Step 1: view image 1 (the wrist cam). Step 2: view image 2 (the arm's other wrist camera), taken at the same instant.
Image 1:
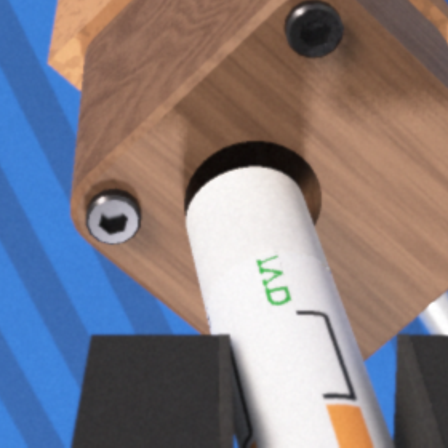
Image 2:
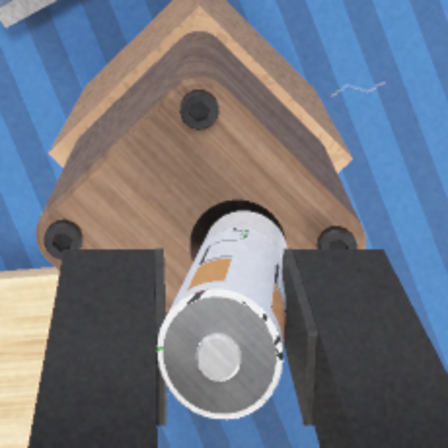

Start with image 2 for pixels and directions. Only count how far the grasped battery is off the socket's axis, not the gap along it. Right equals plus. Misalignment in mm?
1.2 mm

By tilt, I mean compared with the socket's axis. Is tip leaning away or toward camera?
away

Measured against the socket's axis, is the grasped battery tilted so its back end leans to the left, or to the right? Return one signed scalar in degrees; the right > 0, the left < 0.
-5
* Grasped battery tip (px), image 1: (245, 212)
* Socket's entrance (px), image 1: (253, 202)
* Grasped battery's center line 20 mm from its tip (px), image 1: (283, 340)
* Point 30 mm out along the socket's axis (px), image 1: (282, 358)
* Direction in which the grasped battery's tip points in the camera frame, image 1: [-0.17, -0.49, 0.85]
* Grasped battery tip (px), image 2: (245, 253)
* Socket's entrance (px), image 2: (237, 246)
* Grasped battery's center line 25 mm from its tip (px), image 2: (234, 294)
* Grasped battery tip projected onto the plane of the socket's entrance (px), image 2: (244, 247)
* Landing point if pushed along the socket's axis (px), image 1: (243, 202)

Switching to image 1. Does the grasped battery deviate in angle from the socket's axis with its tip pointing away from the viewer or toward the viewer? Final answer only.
Toward

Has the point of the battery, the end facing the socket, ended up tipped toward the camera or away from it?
Toward the camera
